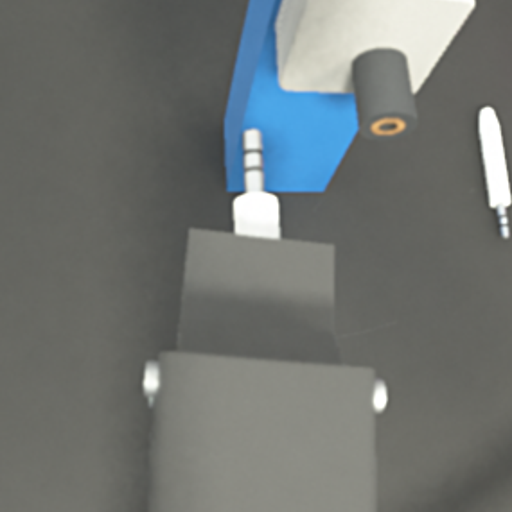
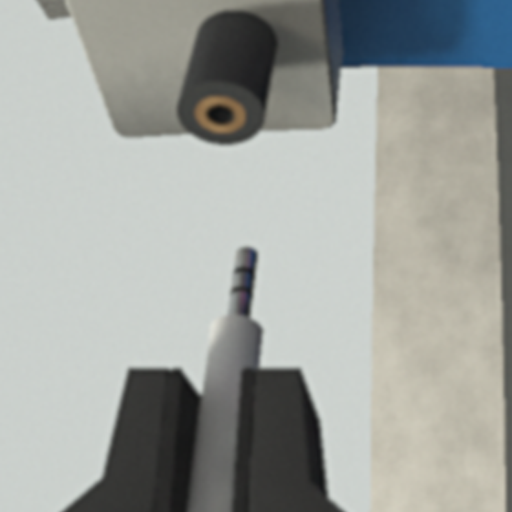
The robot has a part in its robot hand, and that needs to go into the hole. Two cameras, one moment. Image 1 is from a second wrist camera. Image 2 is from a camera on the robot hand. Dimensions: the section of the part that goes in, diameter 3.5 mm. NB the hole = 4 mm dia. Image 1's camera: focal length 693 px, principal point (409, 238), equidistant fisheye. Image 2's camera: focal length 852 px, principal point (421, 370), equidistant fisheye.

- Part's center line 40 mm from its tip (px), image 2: (218, 499)
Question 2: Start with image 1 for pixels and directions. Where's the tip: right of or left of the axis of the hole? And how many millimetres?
Left, 25.9 mm
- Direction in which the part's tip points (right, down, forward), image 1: [-0.13, -0.94, 0.30]
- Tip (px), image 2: (247, 250)
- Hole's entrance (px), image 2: (220, 114)
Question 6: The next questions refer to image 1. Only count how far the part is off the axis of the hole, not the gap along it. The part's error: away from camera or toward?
Toward the camera.
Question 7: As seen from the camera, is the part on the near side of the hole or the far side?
near
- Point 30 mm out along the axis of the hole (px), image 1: (408, 273)
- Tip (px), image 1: (251, 132)
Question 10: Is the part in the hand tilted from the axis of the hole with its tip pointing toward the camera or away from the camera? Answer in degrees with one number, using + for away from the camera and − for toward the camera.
0
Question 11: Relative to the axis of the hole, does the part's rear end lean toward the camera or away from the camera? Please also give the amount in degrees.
0°
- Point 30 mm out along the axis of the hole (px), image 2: (183, 309)
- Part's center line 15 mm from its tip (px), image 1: (255, 207)
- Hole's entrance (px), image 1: (388, 126)
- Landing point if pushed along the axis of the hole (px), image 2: (249, 239)
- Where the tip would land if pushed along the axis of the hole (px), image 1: (251, 121)
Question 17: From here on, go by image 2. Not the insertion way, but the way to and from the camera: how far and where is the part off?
26.0 mm too far from the camera
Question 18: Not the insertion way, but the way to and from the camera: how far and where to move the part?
26.0 mm closer to the camera
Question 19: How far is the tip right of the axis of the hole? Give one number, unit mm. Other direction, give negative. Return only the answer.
7.1
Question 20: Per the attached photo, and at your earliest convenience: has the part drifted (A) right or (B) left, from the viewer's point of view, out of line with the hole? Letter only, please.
A
